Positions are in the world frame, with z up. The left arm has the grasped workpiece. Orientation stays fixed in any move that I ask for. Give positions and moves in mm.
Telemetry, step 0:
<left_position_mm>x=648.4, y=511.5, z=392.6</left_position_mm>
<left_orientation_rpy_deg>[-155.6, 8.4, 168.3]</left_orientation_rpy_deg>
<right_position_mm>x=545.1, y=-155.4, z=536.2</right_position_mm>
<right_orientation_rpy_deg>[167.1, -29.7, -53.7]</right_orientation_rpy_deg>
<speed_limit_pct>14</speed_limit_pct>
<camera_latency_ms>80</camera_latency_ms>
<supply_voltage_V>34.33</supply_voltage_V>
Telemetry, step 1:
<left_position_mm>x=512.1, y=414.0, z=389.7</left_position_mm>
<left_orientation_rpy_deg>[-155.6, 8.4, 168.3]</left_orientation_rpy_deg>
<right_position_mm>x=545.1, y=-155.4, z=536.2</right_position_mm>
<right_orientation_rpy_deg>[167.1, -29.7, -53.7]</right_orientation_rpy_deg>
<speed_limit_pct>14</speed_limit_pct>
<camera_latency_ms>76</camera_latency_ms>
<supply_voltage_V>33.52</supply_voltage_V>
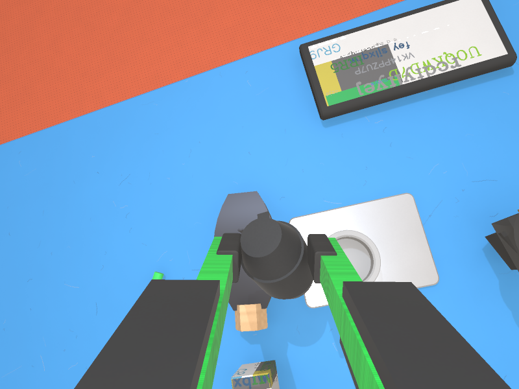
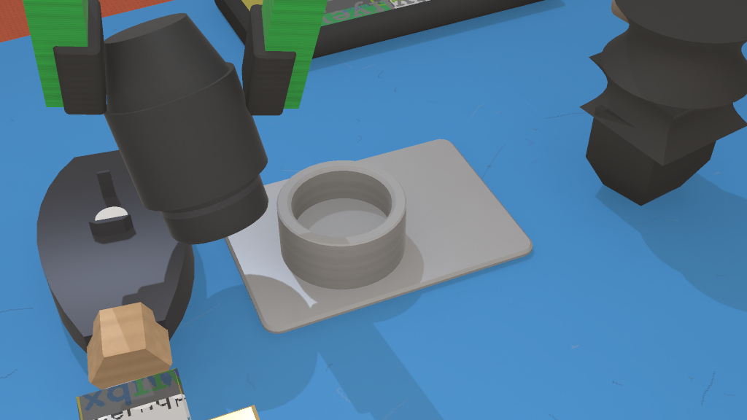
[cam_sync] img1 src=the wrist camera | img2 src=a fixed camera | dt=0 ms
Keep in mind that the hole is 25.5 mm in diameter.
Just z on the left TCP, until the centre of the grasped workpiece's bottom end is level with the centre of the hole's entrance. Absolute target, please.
x=512.1, y=414.0, z=383.3
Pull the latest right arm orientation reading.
[167.1, -29.7, -53.7]
